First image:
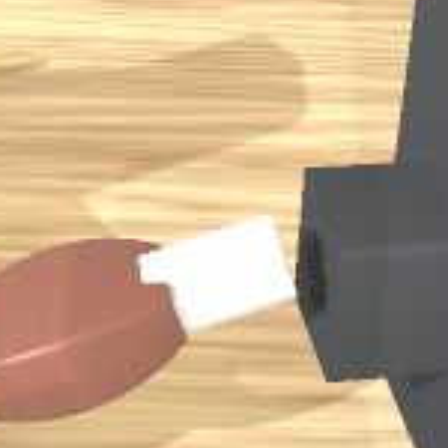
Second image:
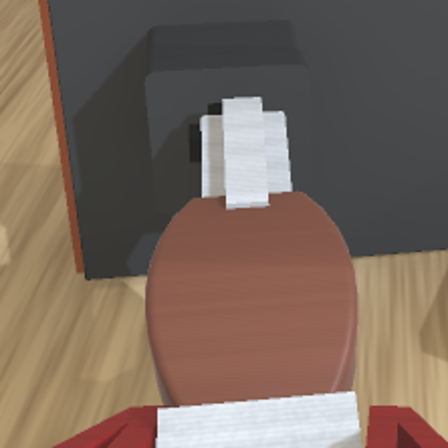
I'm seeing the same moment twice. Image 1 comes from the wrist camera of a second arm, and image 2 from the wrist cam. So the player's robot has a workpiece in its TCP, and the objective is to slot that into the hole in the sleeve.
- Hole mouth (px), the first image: (316, 274)
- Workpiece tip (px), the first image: (284, 255)
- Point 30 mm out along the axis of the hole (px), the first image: (104, 289)
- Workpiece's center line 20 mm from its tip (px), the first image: (147, 300)
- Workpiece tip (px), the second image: (243, 126)
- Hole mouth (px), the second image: (231, 141)
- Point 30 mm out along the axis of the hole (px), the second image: (244, 250)
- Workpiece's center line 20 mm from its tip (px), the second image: (249, 237)
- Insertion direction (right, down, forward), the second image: [-0.19, -0.46, 0.87]
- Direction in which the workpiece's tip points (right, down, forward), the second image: [-0.14, -0.72, 0.68]
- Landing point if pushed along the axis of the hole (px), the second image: (241, 110)
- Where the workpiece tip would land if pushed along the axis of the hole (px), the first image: (321, 253)
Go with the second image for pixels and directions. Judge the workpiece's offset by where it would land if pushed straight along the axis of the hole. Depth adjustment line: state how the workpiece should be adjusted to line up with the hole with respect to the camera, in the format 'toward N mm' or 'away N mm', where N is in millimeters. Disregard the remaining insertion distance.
away 4.7 mm
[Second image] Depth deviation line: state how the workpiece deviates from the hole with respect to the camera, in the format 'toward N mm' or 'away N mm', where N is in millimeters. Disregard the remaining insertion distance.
toward 4.7 mm
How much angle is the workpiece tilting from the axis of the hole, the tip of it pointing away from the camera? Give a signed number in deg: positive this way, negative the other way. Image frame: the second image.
-19
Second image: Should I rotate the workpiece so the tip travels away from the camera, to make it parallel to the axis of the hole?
Yes
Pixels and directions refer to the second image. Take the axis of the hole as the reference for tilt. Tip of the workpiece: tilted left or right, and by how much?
Right by 3°
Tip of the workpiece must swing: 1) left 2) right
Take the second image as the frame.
1
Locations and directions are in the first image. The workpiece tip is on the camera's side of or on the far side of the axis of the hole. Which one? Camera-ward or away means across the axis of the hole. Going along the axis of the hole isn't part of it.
Camera's side
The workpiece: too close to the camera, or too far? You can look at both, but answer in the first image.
Too close
